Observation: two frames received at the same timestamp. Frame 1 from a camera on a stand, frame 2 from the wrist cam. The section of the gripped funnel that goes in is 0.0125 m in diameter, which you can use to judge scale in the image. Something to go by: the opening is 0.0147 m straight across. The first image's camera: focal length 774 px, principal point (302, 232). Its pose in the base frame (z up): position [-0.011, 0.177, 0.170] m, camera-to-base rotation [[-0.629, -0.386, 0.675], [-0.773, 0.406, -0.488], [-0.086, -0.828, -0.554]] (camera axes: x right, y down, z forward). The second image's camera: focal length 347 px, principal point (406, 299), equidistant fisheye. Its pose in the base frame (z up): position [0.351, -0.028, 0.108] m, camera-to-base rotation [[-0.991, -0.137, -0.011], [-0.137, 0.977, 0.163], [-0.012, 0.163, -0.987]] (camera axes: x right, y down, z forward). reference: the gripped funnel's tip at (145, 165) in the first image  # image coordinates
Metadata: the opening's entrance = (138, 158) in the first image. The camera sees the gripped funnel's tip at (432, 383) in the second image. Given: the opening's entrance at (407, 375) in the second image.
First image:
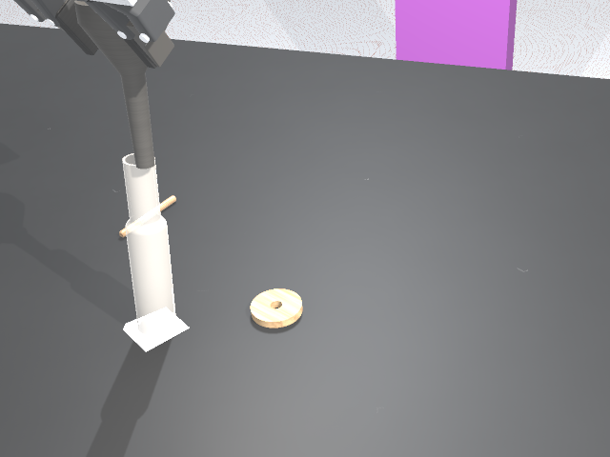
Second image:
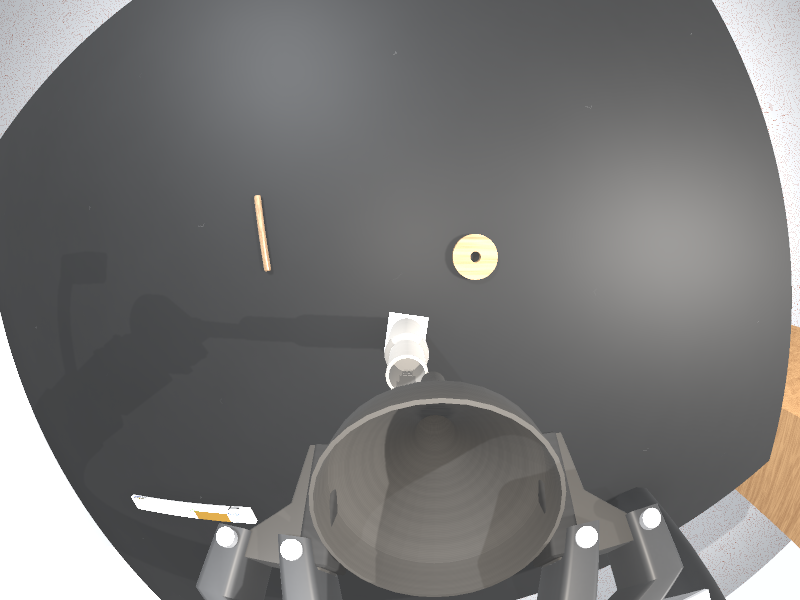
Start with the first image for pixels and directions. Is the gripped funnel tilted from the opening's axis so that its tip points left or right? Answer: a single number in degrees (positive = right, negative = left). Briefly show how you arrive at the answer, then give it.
Tip at (145, 165)
50 mm back along its center line: (132, 73)
If it were straight, that would be at (135, 74)
The difference has a component of 2.6 px left
At about 2.03 px/mm, that's 2.6 / 2.03 = 1.3 mm
Its back end leans asin(1.3 / 50) = 1° that way, so its tip points right
Answer: 1

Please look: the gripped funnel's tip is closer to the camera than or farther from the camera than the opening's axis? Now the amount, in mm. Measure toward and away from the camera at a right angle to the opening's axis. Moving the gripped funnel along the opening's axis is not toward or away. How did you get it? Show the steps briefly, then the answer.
The first image: tip at (145, 165), opening at (138, 158)
The second image: tip at (432, 383), opening at (407, 375)
Let g be the gap along the axis, d the offset away from the first image's camera, and s the offset to the right in the first image
s ≈ 3.3 mm
In the first image it looks -3.8 mm out along the axis: 0.92 g + 0.4 d = -3.8
In the second image it looks 10.4 mm across the axis (right is positive): -0.82 d + 0.58 s = 10.4
Solving: g = 0.4 mm, d = -10.3 mm
Answer: closer, 10.3 mm

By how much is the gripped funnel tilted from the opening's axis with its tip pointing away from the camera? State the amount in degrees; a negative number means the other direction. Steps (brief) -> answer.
Tip at (145, 165)
50 mm back along its center line: (132, 73)
If it were straight, that would be at (135, 74)
The difference has a component of 1.9 px farther from the camera
At about 0.62 px/mm, that's 1.9 / 0.62 = 3.1 mm
Its back end leans asin(3.1 / 50) = 4° that way, so its tip points closer to the camera
Answer: -4
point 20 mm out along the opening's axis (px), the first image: (134, 124)
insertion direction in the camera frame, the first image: [0.00, 0.87, 0.50]
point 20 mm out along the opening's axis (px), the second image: (407, 390)
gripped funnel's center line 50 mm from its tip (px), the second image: (435, 433)
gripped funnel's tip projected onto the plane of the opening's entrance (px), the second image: (432, 382)
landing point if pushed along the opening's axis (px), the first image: (145, 166)

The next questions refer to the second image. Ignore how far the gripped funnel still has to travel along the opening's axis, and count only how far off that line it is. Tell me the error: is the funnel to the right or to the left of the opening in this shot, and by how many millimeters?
To the right, 9.9 millimeters

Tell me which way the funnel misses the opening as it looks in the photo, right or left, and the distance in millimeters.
Right, 9.9 millimeters
